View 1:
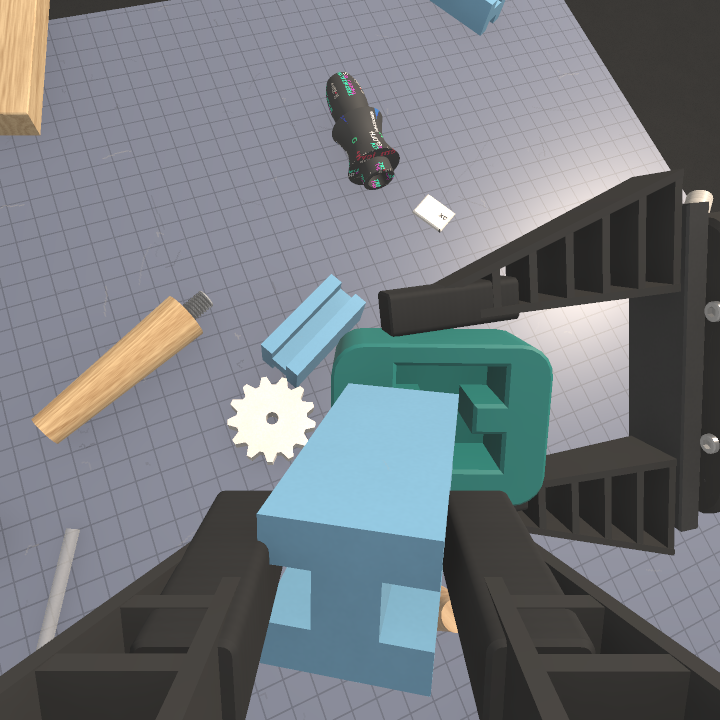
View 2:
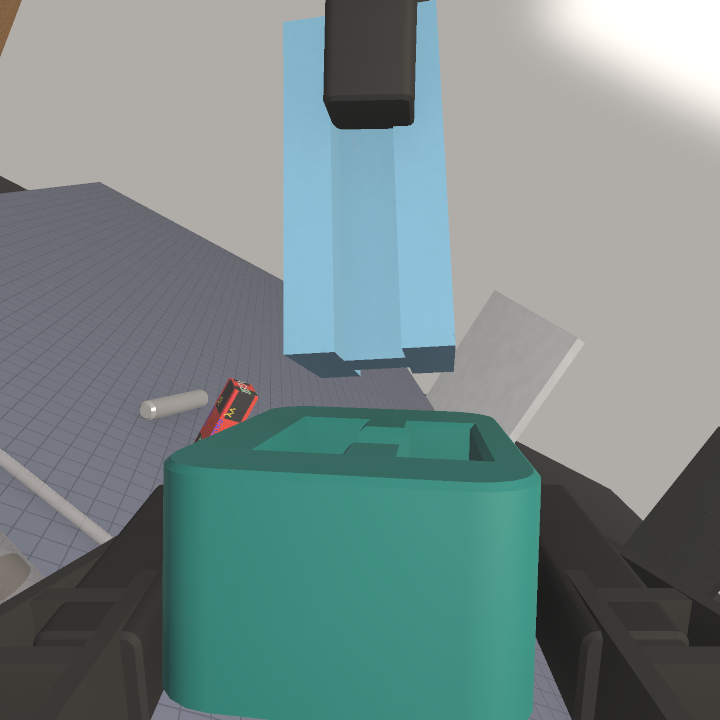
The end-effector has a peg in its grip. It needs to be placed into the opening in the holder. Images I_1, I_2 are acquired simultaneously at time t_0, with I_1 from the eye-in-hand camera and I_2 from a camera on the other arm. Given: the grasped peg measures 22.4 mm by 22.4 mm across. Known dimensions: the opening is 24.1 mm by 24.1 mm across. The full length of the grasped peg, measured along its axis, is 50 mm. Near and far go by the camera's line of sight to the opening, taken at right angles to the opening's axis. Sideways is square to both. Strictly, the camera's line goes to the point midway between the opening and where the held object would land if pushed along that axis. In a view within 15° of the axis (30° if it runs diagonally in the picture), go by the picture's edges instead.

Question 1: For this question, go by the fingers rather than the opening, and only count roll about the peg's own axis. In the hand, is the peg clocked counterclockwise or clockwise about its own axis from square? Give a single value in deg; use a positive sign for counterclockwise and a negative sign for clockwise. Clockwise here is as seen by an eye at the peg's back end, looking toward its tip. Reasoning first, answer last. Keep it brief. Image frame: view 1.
Across its tip, its midline runs from [347, 433] to [454, 445]
Square in the fingers, that would run from [347, 435] to [454, 444]
So it's rolled about 2° clockwise
So: -2
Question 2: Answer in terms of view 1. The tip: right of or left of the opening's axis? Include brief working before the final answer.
Tip at [399, 439], opening at [449, 419]
Gap along the axis ≈ 8.4 mm
Pushed straight in, it lands at [396, 426]
Its miss has a component of 51.8 px left
Scale that way ≈ 4.53 px/mm
Offset = 51.8 / 4.53 = 11.4 mm
So: left
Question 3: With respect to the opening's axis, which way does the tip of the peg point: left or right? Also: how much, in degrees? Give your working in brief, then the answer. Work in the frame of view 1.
Tip at [399, 439]
30 mm back along its center line: [374, 518]
If it were straight, that would be at [415, 507]
The difference has a component of 42.6 px left
At about 6.43 px/mm, that's 42.6 / 6.43 = 6.6 mm
Its back end leans asin(6.6 / 30) = 13° that way, so its tip points right
So: 13° right
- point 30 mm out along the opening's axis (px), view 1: [479, 475]
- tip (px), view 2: [378, 364]
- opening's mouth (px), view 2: [380, 434]
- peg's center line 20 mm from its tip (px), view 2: [374, 236]
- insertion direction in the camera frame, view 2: [-0.02, 1.00, 0.04]
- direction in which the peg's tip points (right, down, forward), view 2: [0.03, 0.98, -0.17]
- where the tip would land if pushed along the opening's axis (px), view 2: [376, 420]
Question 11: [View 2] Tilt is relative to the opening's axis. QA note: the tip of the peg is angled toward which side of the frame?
Right
